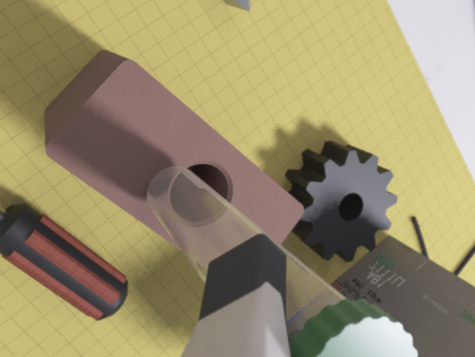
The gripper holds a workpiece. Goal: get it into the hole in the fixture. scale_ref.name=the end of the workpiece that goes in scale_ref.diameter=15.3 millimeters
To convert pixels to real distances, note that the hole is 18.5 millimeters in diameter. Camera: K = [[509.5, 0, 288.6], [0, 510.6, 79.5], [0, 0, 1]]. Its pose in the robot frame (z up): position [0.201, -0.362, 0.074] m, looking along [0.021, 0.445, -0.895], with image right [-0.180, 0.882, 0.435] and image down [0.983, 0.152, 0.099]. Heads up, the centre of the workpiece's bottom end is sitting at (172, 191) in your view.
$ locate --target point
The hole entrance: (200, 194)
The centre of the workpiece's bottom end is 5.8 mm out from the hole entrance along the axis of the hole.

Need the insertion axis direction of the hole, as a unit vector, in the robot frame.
[0.00, 0.00, -1.00]
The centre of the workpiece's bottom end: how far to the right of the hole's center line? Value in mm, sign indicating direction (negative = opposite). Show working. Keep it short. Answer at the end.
Tip at (172, 191), hole at (200, 194)
Gap along the axis ≈ 5.8 mm
Pushed straight in, it lands at (168, 185)
Its miss has a component of 32.6 px left
Scale that way ≈ 3.28 px/mm
Offset = 32.6 / 3.28 = 9.9 mm
So: -9.9
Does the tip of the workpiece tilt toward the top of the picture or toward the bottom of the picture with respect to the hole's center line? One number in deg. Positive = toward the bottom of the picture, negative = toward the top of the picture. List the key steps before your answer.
Tip at (172, 191)
50 mm back along its center line: (237, 259)
If it were straight, that would be at (229, 264)
The difference has a component of 3.8 px toward the top of the picture
At about 4.73 px/mm, that's 3.8 / 4.73 = 0.8 mm
Its rear end leans asin(0.8 / 50) = 1° that way, so its tip points toward the bottom of the picture
So: 1
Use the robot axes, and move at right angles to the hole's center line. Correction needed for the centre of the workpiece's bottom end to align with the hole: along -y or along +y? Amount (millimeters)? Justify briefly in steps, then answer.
Move right ≈ 9.9 mm, along [-0.20, 0.98, 0.00]
Move toward the bottom of the picture ≈ 4.0 mm, along [0.98, 0.20, 0.00]
y: 9.9 × 0.98 + 4.0 × 0.2 = 10.5 mm
So: +y, 10.5 mm
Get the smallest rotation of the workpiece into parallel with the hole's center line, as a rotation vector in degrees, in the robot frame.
[2, 1, 0]
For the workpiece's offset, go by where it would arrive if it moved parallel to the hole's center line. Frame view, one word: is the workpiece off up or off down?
up
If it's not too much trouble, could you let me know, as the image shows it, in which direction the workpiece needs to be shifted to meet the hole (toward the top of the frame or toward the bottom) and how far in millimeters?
Toward the bottom of the frame, 4.0 mm
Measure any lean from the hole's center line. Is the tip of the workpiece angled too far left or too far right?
Too far left
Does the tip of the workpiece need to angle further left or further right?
Further right
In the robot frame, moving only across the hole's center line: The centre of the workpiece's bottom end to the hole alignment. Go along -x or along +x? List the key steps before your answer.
Move right ≈ 9.9 mm, along [-0.20, 0.98, 0.00]
Move toward the bottom of the picture ≈ 4.0 mm, along [0.98, 0.20, 0.00]
x: 9.9 × -0.2 + 4.0 × 0.98 = 1.9 mm
So: +x
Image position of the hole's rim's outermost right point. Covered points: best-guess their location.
(229, 189)
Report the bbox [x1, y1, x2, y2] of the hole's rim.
[171, 164, 229, 223]
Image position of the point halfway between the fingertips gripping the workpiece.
(289, 296)
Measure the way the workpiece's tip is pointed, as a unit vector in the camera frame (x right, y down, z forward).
[-0.46, -0.08, 0.88]
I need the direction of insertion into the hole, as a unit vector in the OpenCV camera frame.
[-0.43, -0.10, 0.90]
